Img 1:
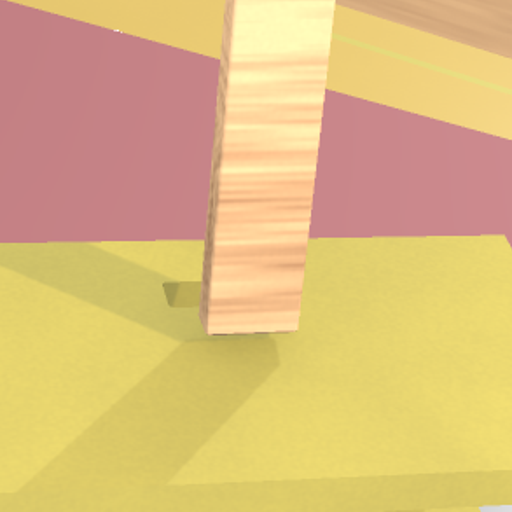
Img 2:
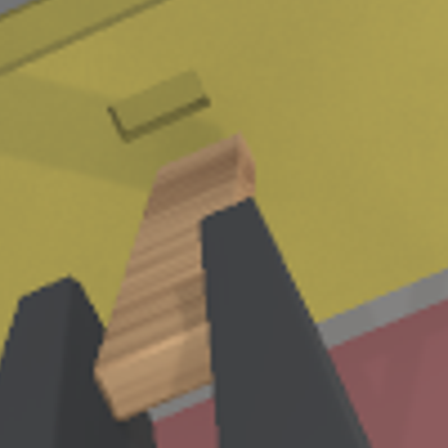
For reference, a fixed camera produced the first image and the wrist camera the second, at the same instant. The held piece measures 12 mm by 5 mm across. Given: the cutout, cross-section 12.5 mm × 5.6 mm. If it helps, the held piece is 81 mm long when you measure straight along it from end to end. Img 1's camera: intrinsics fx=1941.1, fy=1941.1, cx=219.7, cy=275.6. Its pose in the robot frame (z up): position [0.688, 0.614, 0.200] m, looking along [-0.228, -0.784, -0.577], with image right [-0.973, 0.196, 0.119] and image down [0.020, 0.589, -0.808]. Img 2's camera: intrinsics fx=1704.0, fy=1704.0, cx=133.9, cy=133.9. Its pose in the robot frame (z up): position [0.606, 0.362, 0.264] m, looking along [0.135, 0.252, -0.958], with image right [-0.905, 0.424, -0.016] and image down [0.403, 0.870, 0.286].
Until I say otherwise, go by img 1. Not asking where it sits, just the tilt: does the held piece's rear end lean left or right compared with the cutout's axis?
left
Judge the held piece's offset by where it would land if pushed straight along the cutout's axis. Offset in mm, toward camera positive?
8.4 mm
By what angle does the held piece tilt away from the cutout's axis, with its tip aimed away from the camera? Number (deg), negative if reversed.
-6
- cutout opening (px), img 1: (212, 293)
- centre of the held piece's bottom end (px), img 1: (247, 326)
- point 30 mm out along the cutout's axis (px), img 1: (241, 95)
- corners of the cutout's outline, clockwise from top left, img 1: (161, 282), (254, 280), (263, 305), (169, 307)
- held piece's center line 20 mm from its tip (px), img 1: (261, 184)
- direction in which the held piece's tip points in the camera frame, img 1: [-0.08, 0.87, 0.49]
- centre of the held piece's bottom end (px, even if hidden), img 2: (206, 166)
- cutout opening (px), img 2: (158, 106)
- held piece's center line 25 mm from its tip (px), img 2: (198, 211)
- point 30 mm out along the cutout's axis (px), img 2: (158, 178)
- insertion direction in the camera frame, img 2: [0.02, -0.29, 0.96]
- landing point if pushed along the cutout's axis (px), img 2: (206, 162)
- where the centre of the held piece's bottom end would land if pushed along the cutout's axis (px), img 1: (245, 337)
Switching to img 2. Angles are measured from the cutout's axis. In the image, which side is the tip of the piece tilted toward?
Right
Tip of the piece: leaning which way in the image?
Right
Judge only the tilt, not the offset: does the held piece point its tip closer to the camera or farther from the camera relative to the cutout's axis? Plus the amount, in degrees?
6 degrees farther
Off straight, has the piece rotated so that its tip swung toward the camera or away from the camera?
Away from the camera
